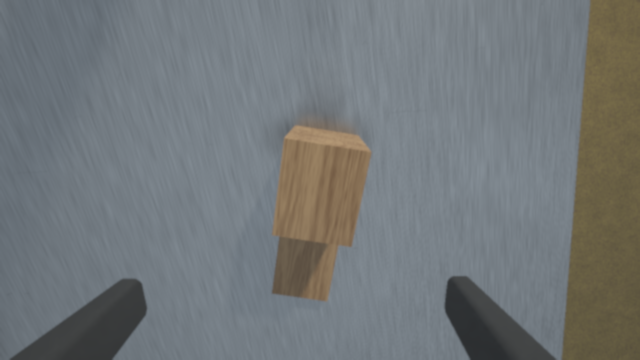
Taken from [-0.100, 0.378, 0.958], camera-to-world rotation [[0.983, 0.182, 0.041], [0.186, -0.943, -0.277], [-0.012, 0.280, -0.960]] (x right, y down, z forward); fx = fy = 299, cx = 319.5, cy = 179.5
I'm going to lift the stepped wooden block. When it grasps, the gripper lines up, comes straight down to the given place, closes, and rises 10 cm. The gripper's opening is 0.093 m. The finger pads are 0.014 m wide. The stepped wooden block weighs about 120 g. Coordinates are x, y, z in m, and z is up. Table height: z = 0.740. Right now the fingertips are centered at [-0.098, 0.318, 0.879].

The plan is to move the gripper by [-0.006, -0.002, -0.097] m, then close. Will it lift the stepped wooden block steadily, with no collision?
Yes
